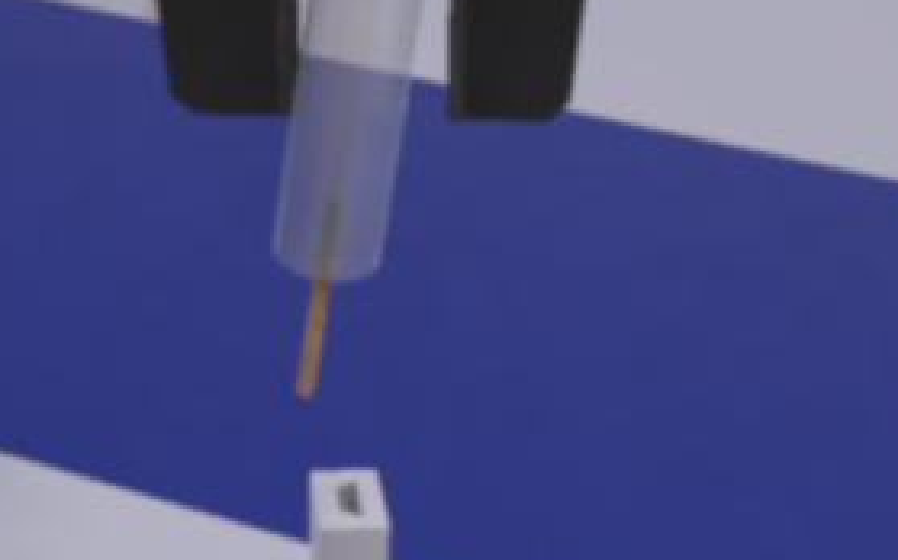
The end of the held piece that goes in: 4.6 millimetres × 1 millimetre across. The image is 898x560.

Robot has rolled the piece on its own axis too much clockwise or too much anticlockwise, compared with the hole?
clockwise
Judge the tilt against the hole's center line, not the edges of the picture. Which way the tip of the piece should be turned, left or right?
It should be turned to the right.
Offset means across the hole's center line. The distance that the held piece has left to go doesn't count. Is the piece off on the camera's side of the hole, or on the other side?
the other side
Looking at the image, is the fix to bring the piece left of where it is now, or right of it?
The fix is to bring it right.
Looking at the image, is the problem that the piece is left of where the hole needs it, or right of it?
It's left of it.
